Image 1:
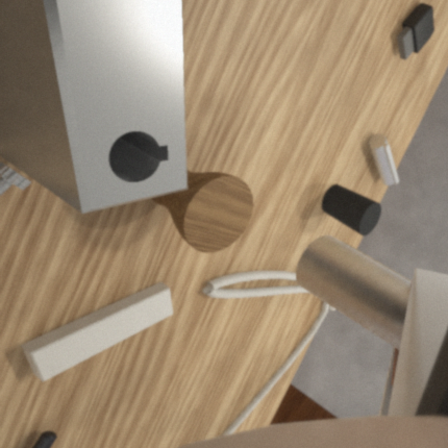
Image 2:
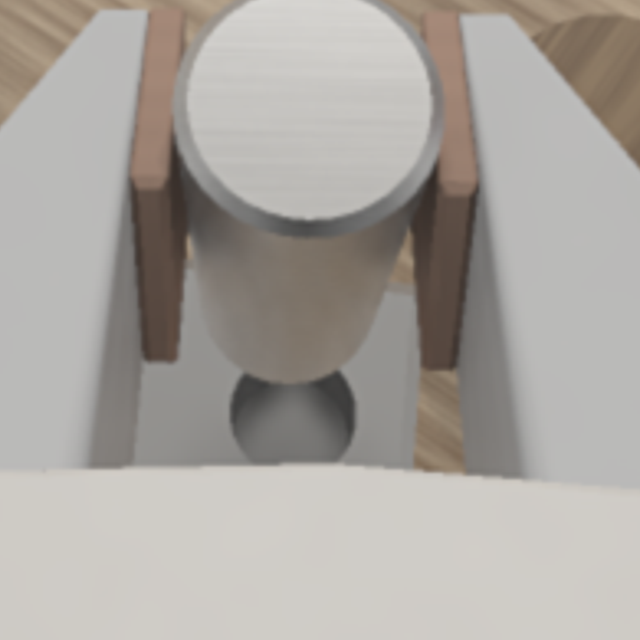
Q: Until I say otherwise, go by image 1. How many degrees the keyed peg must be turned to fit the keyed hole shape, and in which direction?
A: 5° clockwise
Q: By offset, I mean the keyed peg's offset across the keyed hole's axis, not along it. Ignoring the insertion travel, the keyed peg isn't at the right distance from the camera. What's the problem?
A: It's too close to the camera.
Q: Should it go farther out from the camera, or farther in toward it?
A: Farther out from the camera, 1 mm.
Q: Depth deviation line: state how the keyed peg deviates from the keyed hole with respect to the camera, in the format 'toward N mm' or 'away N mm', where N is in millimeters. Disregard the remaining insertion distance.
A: toward 1 mm
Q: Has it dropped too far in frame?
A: No
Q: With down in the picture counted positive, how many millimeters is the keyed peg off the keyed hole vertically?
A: -1 mm
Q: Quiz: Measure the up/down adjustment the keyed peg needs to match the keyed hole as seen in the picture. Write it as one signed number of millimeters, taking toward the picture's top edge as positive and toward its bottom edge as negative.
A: -1 mm
